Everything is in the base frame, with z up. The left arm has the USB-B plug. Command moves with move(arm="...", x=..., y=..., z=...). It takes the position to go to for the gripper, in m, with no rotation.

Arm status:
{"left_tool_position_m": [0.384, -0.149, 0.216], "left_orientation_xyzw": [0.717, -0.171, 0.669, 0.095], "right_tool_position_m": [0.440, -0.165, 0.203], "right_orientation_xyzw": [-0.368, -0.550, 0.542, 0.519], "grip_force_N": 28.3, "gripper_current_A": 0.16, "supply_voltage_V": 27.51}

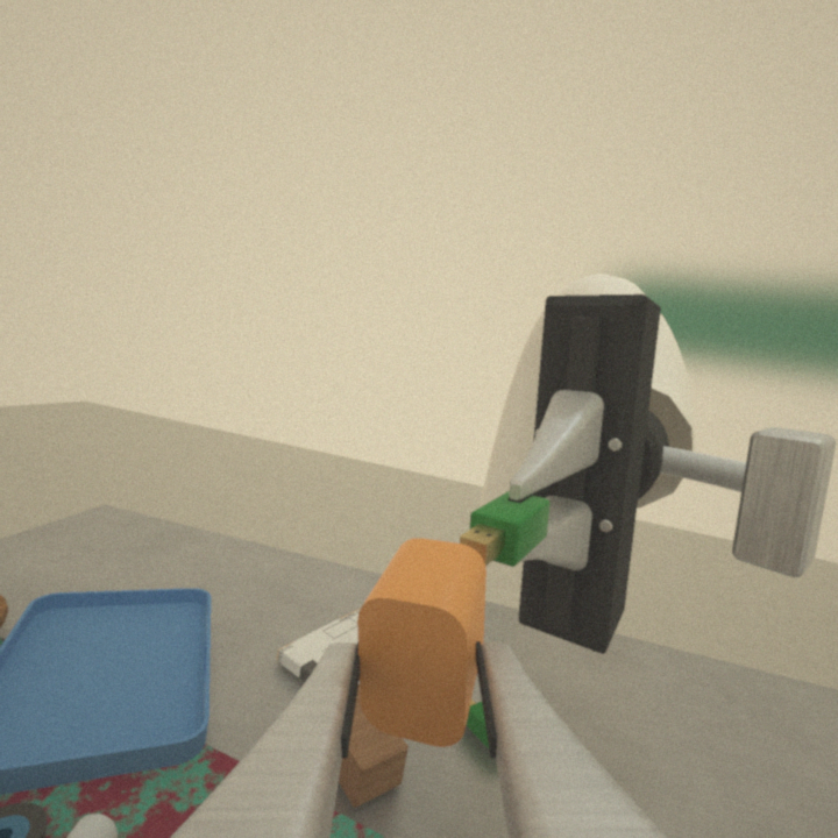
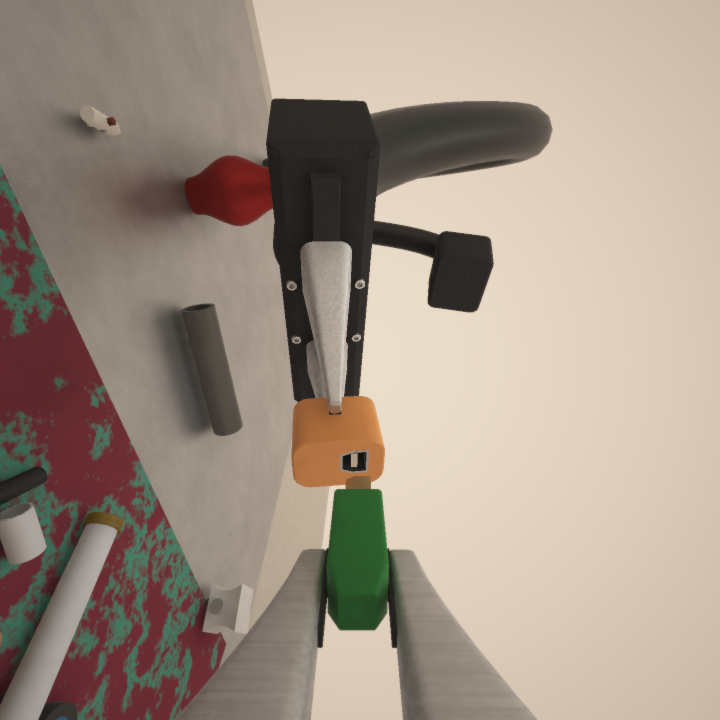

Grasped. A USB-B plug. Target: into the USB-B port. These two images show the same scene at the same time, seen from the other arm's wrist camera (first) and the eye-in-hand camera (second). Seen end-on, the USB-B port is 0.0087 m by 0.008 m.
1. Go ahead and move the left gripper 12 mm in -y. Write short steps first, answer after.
Now at [0.384, -0.149, 0.216]
Move by [0.000, -0.012, 0.000]
x: 0.384 + 0.000 = 0.384
y: -0.149 - 0.012 = -0.161
z: 0.216 + 0.000 = 0.216
=> move(arm="left", x=0.384, y=-0.161, z=0.216)
